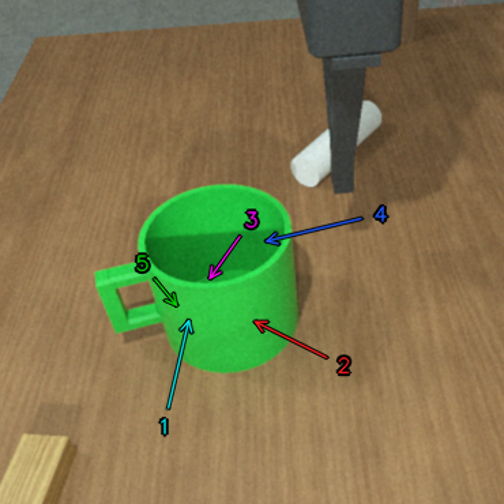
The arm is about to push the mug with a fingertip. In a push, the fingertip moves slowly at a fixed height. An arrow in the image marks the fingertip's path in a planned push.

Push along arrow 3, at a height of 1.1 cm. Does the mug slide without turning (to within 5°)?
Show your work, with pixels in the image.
The push goes from (240, 236) to (210, 278).
In the image, it goes mostly down.
The center of mass is at (217, 287). Projected to the push's height, it's at (221, 308).
The push's line passes left of the center of mass.
Pushing down, left of the center of mass, turns it counterclockwise.
Answer: No.
